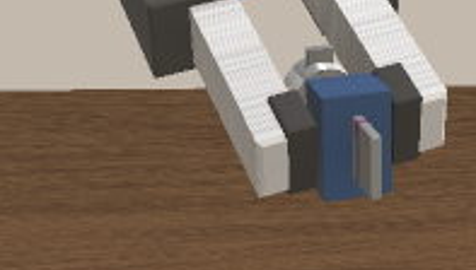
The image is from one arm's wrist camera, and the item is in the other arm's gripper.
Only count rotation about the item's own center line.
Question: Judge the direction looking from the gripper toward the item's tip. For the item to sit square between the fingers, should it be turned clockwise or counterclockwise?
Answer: Clockwise

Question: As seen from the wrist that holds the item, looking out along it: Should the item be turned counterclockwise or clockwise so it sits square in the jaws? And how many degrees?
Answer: Clockwise, 7 deg

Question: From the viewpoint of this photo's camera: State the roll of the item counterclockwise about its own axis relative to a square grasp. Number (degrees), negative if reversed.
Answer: -7

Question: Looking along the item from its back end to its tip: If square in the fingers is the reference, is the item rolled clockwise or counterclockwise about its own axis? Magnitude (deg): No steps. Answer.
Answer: Counterclockwise, 7 deg
